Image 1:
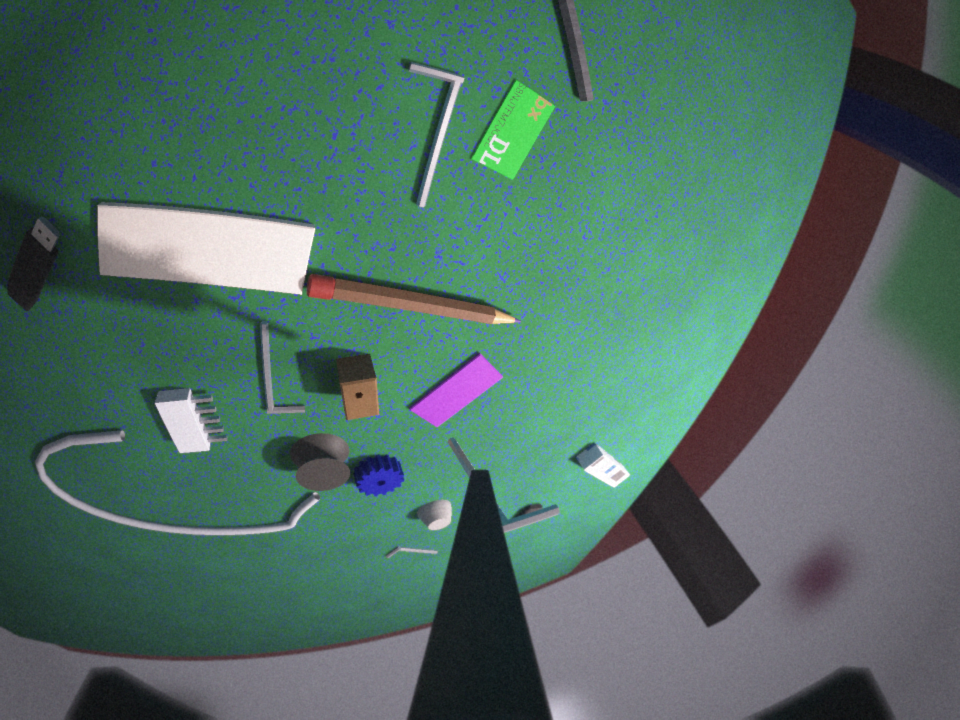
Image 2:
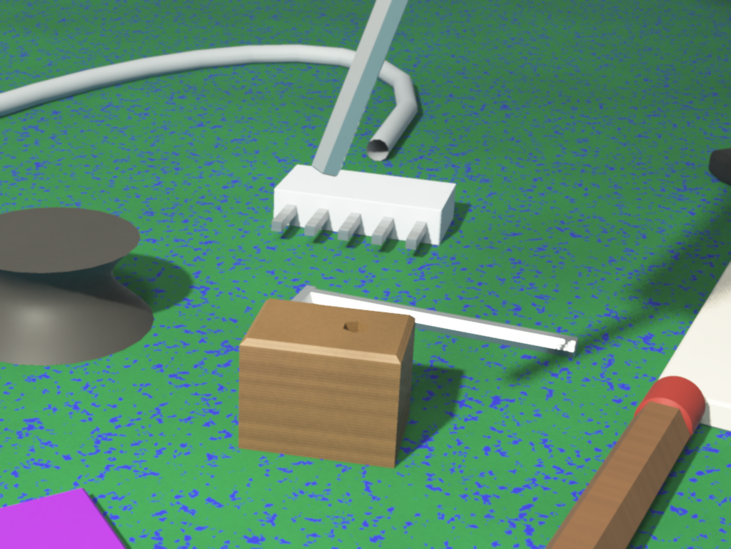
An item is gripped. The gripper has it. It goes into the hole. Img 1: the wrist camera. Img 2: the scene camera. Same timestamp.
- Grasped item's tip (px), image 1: (451, 440)
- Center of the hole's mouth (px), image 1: (358, 395)
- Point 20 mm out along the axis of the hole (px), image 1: (365, 424)
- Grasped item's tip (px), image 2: (325, 170)
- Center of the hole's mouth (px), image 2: (356, 326)
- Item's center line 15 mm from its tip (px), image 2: (366, 66)
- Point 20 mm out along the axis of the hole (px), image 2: (361, 214)
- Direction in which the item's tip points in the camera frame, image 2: [-0.36, 0.84, 0.40]
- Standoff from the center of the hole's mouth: 39 mm
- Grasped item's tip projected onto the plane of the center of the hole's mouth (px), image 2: (315, 431)
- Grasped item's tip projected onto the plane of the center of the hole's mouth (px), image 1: (427, 383)
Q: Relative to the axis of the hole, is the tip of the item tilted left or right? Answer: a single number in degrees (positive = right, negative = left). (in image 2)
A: -18
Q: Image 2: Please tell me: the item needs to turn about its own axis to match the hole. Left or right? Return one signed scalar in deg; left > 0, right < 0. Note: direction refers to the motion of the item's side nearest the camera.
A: 0
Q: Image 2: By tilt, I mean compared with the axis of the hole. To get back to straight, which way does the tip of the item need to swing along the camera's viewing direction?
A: Toward the camera
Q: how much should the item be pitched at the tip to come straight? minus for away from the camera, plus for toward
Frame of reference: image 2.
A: +2°
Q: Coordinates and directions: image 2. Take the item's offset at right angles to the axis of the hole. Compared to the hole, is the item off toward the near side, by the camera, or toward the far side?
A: Toward the near side, 35 mm.
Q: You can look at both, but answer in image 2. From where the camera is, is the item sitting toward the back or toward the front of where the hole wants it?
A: front
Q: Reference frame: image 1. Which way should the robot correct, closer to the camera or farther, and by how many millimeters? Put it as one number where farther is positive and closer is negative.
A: -7 mm
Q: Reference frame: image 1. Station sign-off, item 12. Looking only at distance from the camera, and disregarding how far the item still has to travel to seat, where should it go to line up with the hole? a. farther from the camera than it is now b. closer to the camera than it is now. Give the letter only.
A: b
